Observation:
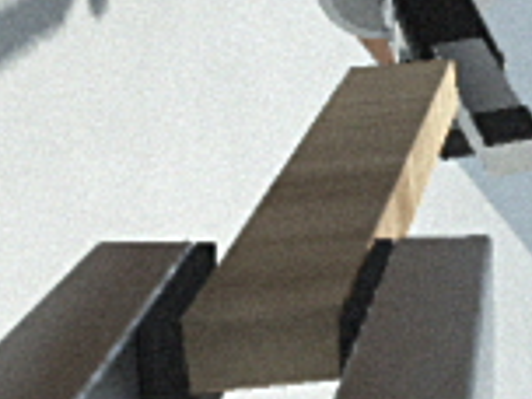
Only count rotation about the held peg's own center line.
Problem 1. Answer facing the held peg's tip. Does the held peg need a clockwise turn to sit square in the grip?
No
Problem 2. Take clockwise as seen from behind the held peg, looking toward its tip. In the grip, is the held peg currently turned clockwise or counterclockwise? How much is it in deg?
4.5° counterclockwise
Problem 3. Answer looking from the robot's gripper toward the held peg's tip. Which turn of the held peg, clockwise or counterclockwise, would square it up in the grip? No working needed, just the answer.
Clockwise
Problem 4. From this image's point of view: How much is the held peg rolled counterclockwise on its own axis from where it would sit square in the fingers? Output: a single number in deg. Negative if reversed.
4.5
